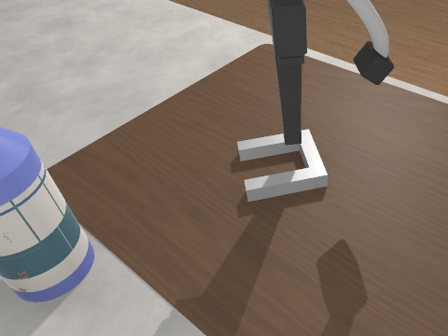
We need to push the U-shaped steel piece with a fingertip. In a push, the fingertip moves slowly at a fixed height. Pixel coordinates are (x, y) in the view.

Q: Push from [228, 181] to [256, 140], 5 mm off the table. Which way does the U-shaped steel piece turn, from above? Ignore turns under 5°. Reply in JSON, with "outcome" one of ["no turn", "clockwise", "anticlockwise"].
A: {"outcome": "clockwise"}
